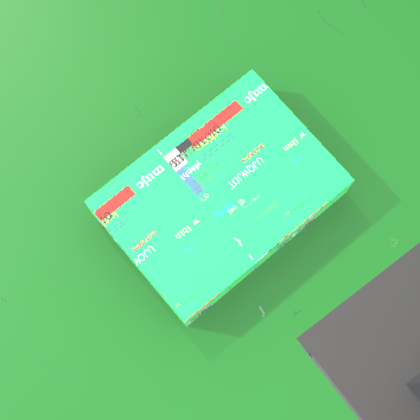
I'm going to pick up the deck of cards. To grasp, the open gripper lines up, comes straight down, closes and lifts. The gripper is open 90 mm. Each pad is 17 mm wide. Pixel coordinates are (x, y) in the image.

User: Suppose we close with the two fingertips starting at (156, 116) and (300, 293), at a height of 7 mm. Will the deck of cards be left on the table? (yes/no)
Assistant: no
